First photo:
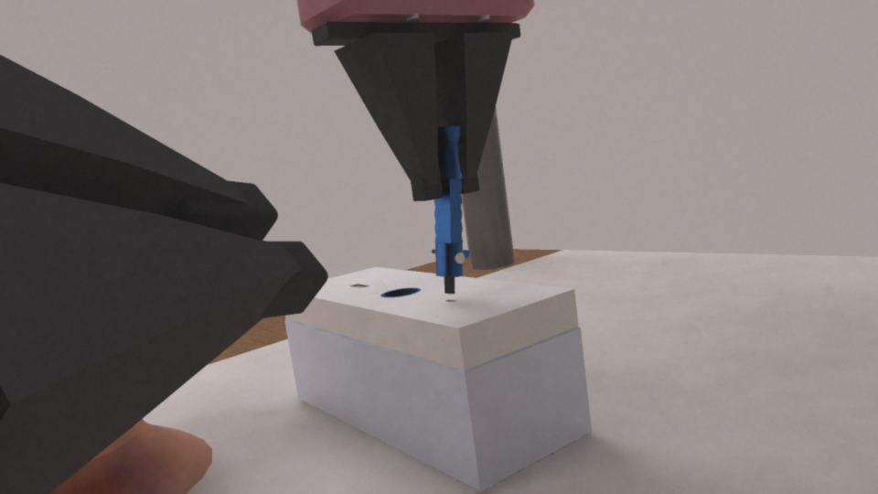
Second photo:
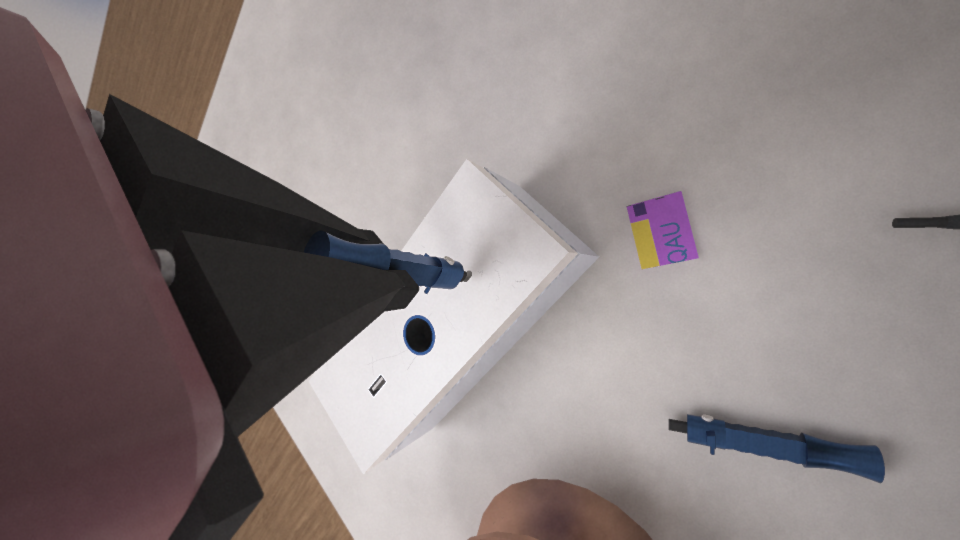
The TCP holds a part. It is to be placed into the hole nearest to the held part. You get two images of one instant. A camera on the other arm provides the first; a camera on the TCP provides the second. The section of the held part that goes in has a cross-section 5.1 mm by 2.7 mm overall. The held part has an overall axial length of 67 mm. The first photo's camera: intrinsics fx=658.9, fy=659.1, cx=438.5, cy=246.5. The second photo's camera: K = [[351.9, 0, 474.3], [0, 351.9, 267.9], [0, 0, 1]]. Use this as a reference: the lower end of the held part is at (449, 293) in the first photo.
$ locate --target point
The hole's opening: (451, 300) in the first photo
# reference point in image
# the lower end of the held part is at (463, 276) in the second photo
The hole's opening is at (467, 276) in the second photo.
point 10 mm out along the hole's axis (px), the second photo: (454, 276)
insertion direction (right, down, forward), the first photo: [0.14, 0.98, 0.14]
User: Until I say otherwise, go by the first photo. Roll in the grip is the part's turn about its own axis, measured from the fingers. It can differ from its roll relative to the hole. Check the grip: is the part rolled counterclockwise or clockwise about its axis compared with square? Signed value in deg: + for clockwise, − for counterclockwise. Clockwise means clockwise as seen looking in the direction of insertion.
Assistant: -9
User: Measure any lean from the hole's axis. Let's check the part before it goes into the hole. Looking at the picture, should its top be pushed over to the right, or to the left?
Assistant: Left
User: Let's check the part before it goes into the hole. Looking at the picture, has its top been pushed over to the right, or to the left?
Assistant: Right
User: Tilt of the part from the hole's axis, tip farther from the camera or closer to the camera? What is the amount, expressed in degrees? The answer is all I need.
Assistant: 3° closer
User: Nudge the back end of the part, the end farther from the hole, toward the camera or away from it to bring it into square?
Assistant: Toward the camera
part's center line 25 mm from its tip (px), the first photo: (448, 232)
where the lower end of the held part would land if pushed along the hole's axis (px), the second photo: (466, 276)
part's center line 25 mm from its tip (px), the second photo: (423, 270)
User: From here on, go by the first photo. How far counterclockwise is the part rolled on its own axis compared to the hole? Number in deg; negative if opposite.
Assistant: 9
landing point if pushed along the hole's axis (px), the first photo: (450, 300)
